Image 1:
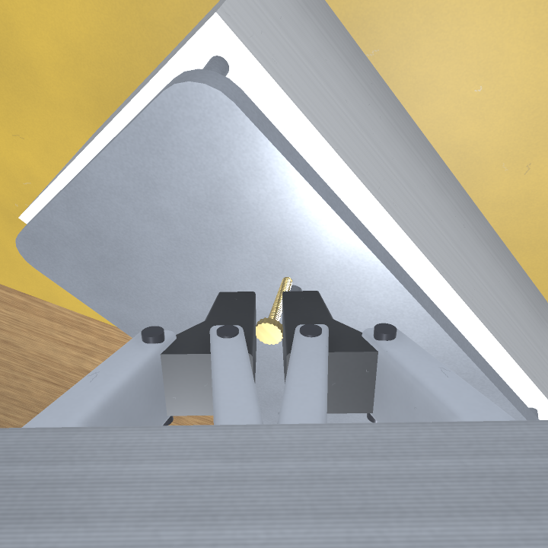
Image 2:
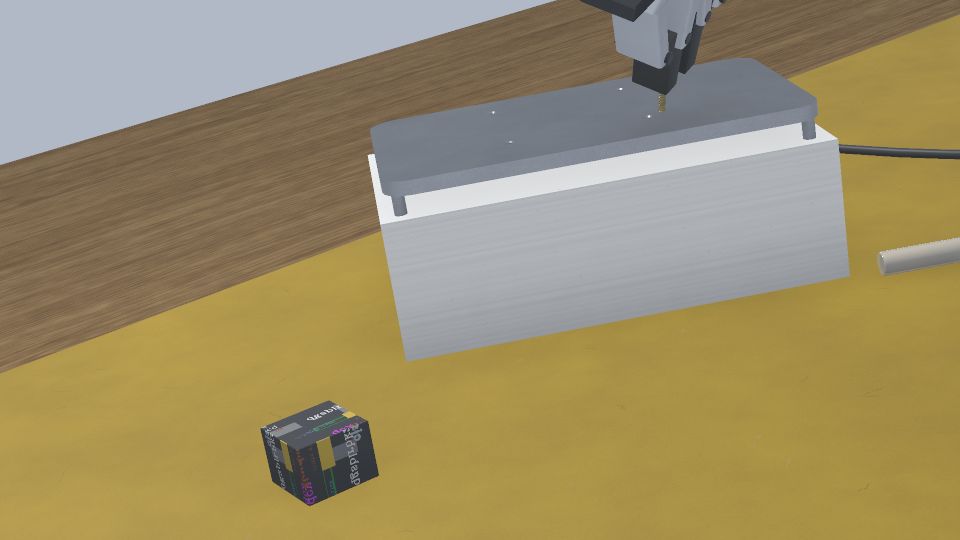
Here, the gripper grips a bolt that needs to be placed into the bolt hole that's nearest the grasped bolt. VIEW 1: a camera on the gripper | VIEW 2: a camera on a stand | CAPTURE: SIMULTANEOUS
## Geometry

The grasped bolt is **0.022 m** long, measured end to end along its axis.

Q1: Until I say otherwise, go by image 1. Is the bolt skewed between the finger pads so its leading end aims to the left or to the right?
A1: right
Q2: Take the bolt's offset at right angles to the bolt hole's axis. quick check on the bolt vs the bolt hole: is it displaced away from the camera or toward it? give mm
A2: toward the camera, 5.8 mm
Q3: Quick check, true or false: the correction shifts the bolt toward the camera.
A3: False
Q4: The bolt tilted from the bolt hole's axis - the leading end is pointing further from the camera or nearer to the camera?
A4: further
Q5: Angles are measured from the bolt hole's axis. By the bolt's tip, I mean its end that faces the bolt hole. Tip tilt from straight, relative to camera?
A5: 11° away from the camera.
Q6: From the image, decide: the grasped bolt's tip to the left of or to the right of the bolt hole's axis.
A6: left
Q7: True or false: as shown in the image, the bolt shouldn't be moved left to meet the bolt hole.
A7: True
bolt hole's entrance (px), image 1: (294, 290)
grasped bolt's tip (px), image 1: (287, 280)
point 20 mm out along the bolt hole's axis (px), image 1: (278, 346)
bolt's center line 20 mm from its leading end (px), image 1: (270, 328)
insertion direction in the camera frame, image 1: [0.25, -0.72, 0.65]
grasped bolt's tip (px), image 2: (661, 110)
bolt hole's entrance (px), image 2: (646, 117)
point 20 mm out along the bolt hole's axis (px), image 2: (640, 67)
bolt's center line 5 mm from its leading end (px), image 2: (662, 98)
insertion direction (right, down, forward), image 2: [0.16, 0.93, 0.32]
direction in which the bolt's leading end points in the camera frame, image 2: [0.01, 0.90, 0.44]
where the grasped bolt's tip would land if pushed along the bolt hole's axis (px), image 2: (662, 116)
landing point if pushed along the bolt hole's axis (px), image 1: (289, 275)
